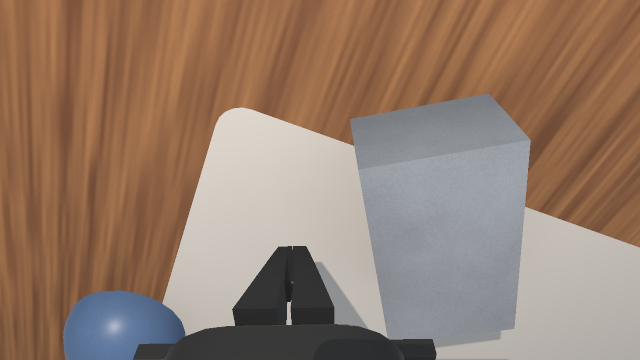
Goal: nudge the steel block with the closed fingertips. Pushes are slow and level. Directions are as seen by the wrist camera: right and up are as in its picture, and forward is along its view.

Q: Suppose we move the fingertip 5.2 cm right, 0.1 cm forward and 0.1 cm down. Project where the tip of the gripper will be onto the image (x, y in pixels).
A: (425, 256)

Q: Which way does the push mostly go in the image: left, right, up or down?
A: right

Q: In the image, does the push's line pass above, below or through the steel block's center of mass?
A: Below it

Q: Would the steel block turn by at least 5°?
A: Yes.
